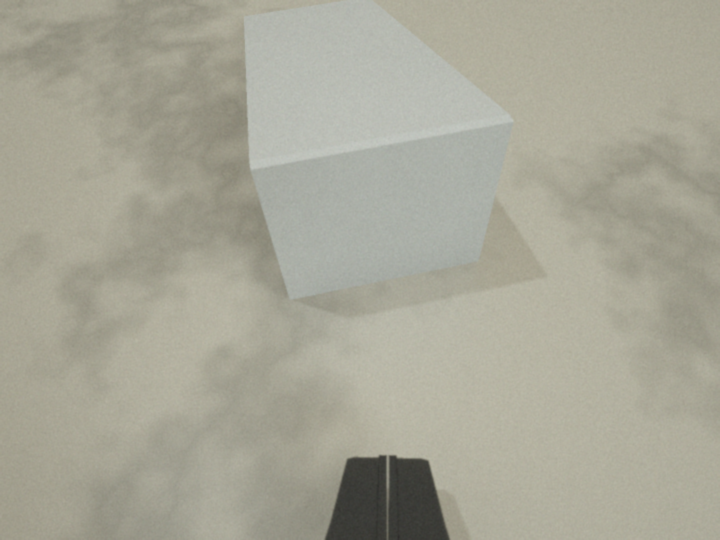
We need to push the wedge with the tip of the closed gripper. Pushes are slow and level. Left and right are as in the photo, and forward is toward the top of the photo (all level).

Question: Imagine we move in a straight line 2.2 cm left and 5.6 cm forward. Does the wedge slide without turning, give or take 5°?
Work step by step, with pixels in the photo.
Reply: The push goes from (387, 472) to (282, 213).
In the photo, it goes mostly up.
The center of mass is at (346, 116). Projected to the push's height, it's at (347, 125).
The push's line passes left of the center of mass.
Pushing up, left of the center of mass, turns it clockwise.
Answer: No.

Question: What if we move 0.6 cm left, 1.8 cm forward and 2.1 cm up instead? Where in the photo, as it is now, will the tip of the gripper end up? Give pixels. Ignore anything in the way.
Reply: (346, 312)

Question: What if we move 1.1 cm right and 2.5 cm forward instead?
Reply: (440, 333)

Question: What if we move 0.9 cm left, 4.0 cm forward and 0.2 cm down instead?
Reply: (338, 277)

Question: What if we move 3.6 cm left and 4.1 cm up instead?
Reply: (28, 379)
